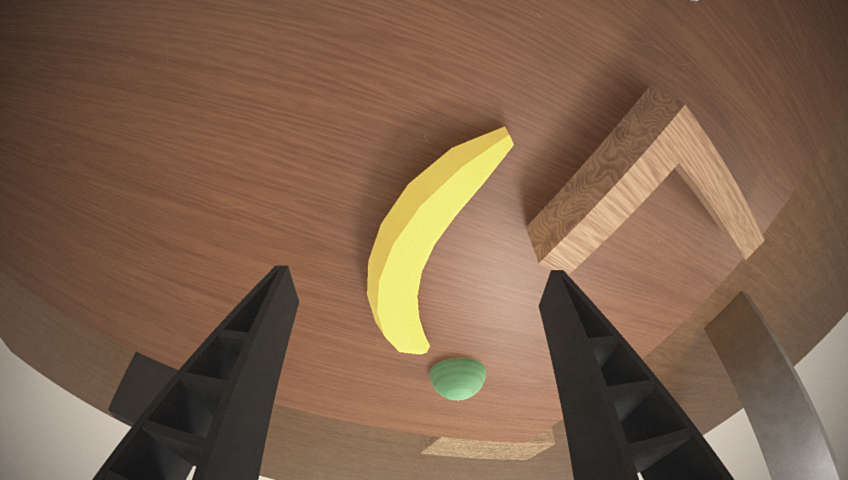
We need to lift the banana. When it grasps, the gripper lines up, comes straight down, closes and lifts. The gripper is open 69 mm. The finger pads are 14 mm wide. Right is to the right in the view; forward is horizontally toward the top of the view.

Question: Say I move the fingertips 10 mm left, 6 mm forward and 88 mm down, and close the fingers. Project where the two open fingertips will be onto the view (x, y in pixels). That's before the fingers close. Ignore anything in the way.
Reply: (326, 142) and (473, 143)

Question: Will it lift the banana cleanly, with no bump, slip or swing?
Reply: No

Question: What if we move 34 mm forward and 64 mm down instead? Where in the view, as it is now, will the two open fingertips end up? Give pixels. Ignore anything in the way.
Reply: (329, 97) and (512, 100)

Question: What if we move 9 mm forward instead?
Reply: (285, 259) and (552, 264)
